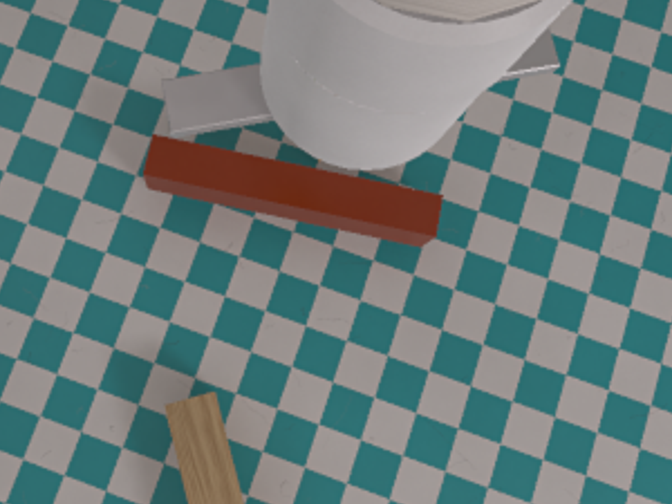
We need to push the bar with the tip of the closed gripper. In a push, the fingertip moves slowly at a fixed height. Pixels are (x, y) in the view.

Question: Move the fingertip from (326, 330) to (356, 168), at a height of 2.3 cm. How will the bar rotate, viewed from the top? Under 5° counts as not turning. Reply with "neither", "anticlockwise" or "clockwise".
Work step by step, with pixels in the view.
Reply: In the view, it goes mostly up.
The center of mass is at (290, 192). Projected to the push's height, it's at (291, 187).
The push's line passes right of the center of mass.
Pushing up, right of the center of mass, turns it counterclockwise.
Answer: anticlockwise
